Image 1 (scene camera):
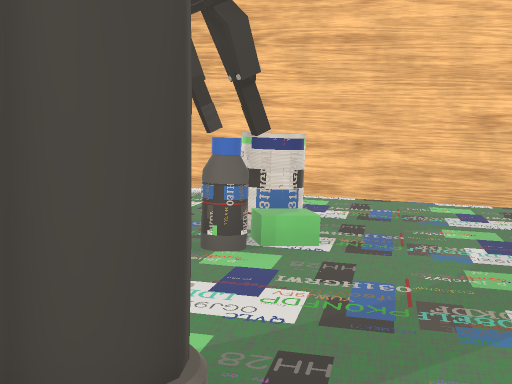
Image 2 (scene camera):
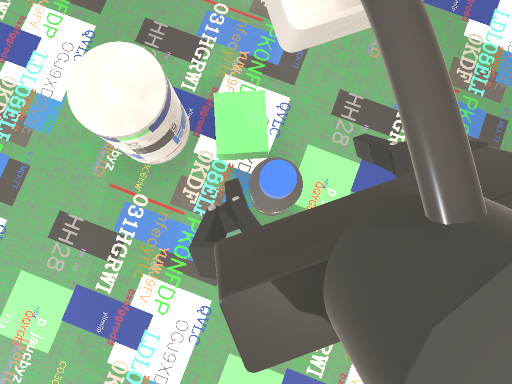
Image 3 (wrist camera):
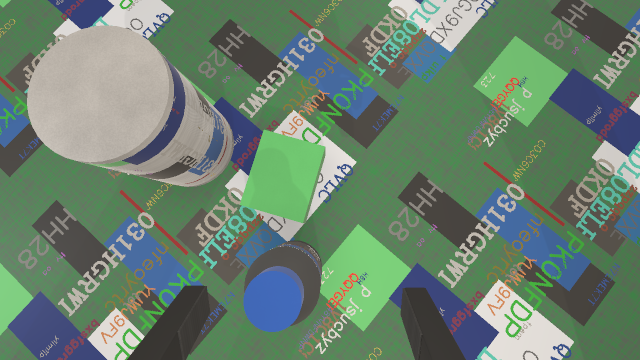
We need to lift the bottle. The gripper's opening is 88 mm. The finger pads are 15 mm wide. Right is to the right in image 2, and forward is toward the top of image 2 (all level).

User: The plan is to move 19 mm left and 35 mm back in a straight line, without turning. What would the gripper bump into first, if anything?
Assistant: Nothing
